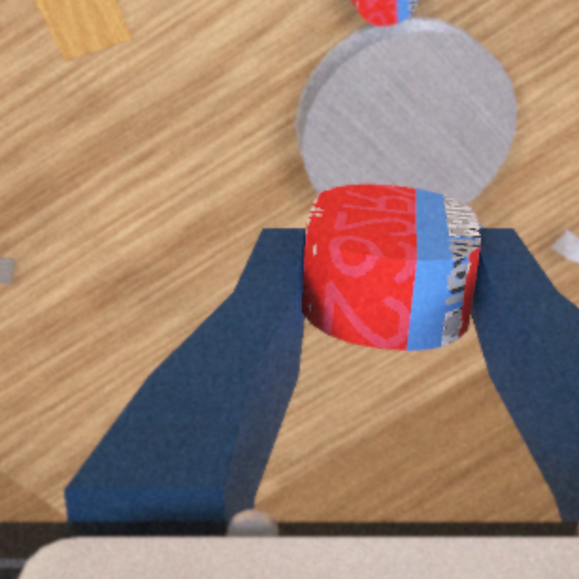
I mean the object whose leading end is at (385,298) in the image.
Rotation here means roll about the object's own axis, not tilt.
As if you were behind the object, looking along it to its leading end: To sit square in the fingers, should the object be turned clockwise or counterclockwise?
counterclockwise
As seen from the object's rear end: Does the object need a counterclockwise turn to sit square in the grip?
yes
